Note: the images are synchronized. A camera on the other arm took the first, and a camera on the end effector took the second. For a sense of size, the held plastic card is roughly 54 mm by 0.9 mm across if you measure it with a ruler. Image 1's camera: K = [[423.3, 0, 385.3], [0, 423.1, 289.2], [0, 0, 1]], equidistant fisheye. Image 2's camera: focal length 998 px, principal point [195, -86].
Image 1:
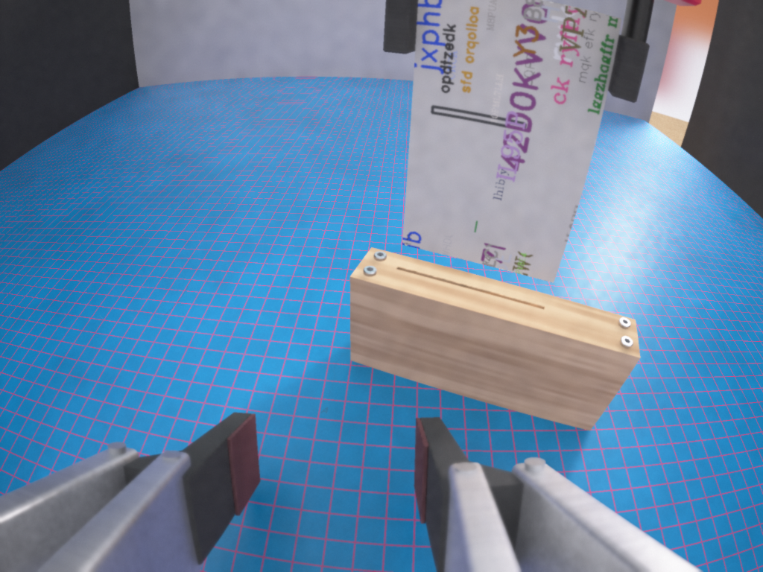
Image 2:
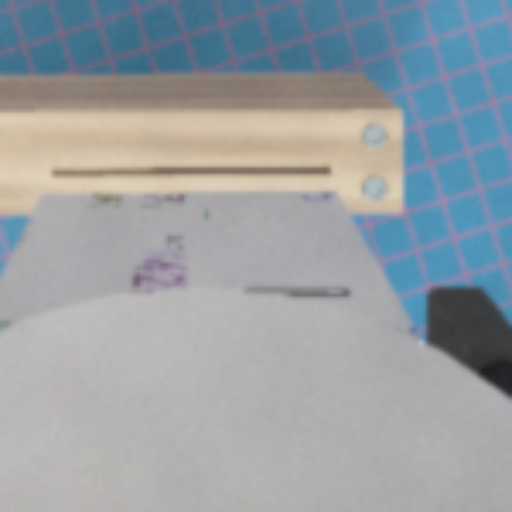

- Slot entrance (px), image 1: [470, 287]
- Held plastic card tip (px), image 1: [477, 262]
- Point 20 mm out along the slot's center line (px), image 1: [480, 239]
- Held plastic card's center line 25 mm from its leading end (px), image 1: [490, 197]
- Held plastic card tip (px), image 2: [189, 194]
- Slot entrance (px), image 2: [192, 171]
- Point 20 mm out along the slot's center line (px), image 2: [191, 201]
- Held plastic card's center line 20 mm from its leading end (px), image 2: [190, 228]
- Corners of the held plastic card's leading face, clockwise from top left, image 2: [49, 192], [328, 190], [328, 195], [49, 197]
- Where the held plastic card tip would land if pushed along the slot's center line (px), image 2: [189, 179]
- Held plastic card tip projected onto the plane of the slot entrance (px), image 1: [472, 285]

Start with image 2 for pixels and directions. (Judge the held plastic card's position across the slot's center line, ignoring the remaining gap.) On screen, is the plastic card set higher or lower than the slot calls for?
lower

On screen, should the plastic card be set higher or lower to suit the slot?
higher

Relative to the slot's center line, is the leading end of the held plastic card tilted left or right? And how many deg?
1 degree left

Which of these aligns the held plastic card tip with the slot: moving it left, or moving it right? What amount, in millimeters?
1 mm right

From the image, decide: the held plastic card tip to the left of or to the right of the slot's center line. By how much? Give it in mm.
1 mm left

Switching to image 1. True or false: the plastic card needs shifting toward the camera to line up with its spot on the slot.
True
